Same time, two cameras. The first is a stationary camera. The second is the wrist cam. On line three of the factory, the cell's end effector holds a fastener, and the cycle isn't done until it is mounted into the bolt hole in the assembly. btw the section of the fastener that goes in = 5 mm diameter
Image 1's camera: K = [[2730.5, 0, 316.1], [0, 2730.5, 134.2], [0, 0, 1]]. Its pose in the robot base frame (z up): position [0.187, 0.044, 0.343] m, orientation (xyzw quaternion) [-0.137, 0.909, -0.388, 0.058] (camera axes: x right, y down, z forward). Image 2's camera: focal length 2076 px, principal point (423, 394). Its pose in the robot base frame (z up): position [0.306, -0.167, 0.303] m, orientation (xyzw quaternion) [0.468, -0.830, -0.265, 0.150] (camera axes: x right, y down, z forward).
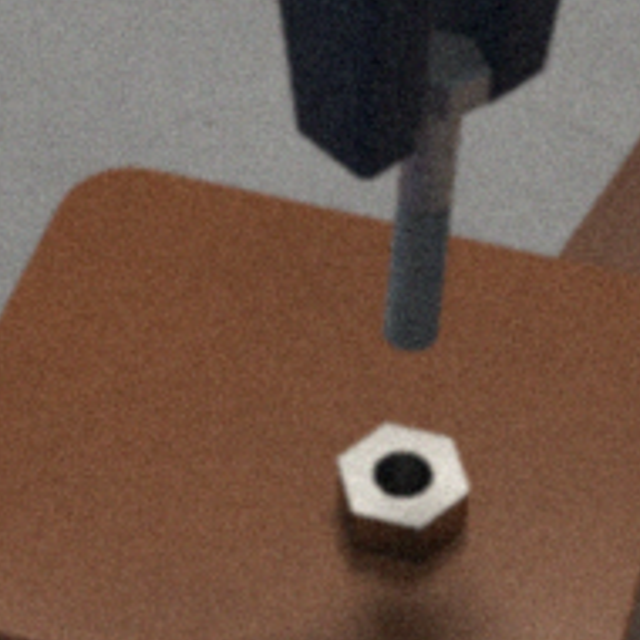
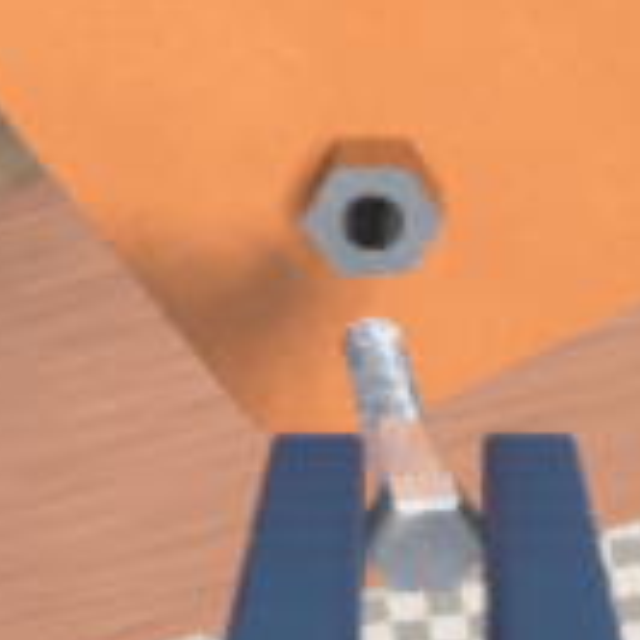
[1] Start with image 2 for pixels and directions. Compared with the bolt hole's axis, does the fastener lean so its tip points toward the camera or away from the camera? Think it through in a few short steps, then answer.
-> Tip at (370, 343)
20 mm back along its center line: (406, 475)
If it were straight, that would be at (365, 494)
The difference has a component of 18.5 px toward the camera
At about 10.73 px/mm, that's 18.5 / 10.73 = 1.7 mm
Its rear end leans asin(1.7 / 20) = 5° that way, so its tip points away from the camera
Answer: Away

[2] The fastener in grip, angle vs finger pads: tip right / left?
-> Left

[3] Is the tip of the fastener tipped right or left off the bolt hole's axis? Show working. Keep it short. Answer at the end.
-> Tip at (370, 343)
20 mm back along its center line: (406, 475)
If it were straight, that would be at (365, 494)
The difference has a component of 40.5 px right
At about 13.6 px/mm, that's 40.5 / 13.6 = 3.0 mm
Its rear end leans asin(3.0 / 20) = 9° that way, so its tip points left
Answer: Left
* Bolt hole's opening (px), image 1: (402, 474)
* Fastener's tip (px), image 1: (410, 336)
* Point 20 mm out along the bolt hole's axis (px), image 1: (408, 330)
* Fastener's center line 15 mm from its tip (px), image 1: (424, 199)
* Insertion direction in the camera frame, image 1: [0.00, 0.72, 0.69]
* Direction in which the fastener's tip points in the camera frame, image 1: [-0.06, 0.82, 0.57]
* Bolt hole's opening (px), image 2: (372, 222)
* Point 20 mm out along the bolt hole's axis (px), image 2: (367, 349)
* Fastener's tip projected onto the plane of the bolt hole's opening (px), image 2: (375, 223)
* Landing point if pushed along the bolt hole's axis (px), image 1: (405, 473)
